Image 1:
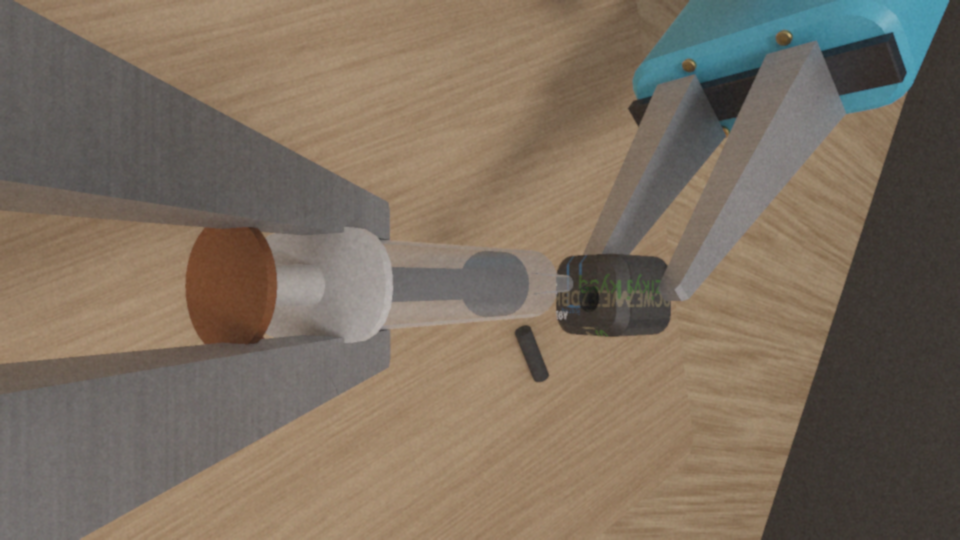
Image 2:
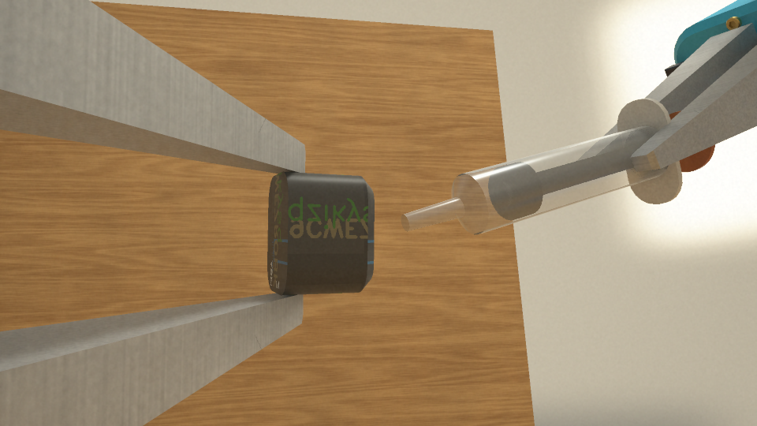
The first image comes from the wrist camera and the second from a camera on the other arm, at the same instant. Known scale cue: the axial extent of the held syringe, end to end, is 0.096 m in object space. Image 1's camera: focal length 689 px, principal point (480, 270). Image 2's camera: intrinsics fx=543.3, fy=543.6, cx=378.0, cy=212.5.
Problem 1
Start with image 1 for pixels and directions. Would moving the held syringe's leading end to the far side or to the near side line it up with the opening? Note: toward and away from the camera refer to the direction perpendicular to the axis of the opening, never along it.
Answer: far side
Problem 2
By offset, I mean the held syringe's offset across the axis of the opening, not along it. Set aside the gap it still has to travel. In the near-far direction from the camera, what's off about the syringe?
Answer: It's too near the camera.
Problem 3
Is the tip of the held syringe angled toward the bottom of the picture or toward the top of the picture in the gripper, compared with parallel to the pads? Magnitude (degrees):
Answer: 0 deg
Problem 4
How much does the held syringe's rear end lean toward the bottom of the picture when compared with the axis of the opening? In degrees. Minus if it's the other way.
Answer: 1
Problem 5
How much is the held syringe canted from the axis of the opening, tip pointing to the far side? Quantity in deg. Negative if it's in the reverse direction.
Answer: 16
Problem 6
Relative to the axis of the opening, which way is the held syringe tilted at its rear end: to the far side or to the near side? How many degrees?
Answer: near side, 16 deg
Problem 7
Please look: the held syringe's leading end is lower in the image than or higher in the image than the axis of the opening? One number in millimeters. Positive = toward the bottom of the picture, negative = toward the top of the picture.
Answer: -3.6
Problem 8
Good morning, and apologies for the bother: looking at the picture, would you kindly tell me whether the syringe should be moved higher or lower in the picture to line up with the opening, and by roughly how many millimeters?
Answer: Lower, by 3.6 mm
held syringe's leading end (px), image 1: (565, 283)
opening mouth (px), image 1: (588, 297)
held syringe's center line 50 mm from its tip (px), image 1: (439, 284)
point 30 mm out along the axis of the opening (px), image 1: (500, 298)
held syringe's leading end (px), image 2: (405, 223)
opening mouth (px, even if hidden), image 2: (359, 228)
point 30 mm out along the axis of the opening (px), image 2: (472, 230)
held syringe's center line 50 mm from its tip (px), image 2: (568, 175)
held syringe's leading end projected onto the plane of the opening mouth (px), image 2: (365, 222)
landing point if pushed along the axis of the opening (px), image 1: (592, 283)
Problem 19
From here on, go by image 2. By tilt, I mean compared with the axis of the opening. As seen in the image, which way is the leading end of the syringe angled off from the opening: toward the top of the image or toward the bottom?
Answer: bottom
